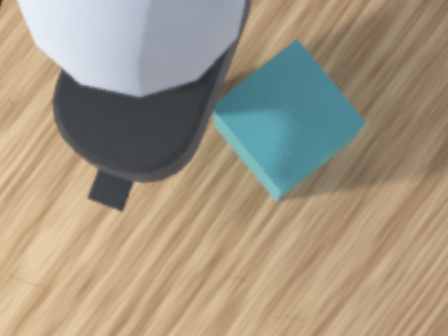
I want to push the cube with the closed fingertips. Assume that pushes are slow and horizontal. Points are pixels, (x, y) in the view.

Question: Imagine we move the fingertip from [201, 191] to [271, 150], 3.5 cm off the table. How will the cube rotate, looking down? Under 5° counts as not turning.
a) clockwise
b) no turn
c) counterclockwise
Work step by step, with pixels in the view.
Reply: In the view, it goes mostly right.
The center of mass is at [286, 124].
The push's line passes below the center of mass.
Pushing right, below the center of mass, turns it counterclockwise.
Answer: c
